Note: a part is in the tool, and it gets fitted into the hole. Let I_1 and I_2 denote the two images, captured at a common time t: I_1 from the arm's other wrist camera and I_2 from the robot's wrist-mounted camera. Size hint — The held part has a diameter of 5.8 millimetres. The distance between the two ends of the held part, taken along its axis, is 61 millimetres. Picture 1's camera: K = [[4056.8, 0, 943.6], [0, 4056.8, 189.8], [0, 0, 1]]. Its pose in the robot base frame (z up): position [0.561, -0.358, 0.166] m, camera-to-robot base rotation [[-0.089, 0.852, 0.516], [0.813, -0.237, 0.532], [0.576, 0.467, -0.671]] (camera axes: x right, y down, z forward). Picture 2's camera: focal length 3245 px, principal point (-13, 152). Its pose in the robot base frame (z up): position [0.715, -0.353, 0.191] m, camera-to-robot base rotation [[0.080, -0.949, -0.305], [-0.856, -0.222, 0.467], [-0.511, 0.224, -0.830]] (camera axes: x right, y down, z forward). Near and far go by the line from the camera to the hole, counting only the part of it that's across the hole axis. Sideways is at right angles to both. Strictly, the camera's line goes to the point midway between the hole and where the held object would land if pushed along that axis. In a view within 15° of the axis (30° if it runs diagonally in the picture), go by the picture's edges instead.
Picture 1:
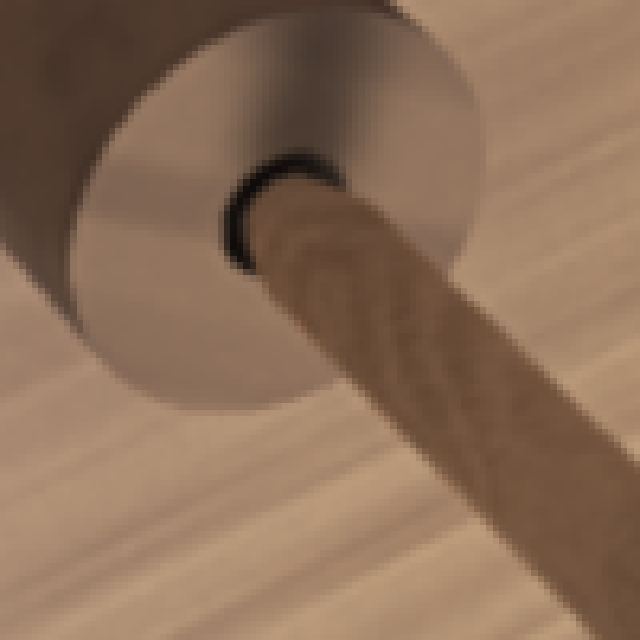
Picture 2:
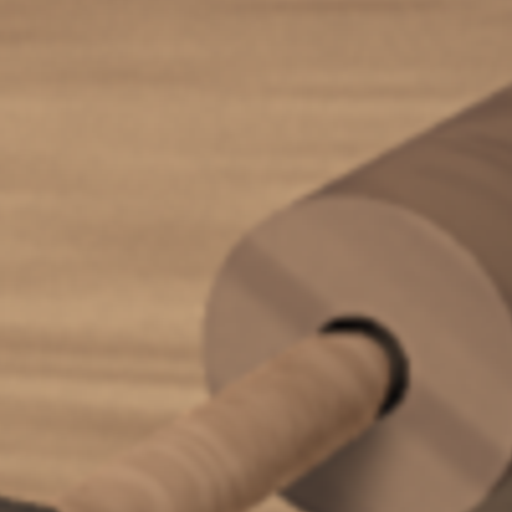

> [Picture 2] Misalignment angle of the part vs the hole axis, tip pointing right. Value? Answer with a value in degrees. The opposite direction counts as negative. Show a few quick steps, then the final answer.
Tip at (357, 368)
20 mm back along its center line: (187, 482)
If it were straight, that would be at (187, 482)
The difference has a component of 0.0 px right
At about 18.55 px/mm, that's 0.0 / 18.55 = 0.0 mm
Its rear end leans asin(0.0 / 20) = 0° that way
Final answer: 0
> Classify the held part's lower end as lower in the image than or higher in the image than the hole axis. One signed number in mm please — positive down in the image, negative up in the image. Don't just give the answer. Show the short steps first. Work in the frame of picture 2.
Tip at (357, 368), hole at (359, 367)
Gap along the axis ≈ 0.2 mm
Pushed straight in, it lands at (358, 367)
Its miss has a component of 0.1 px up in the image
Scale that way ≈ 17.52 px/mm
Offset = 0.1 / 17.52 = 0.0 mm
Final answer: 0.0
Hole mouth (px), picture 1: (284, 214)
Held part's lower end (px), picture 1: (286, 216)
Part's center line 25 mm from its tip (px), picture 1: (598, 531)
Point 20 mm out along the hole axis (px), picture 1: (528, 460)
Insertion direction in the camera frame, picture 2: [0.51, -0.22, 0.83]
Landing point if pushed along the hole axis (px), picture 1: (285, 214)
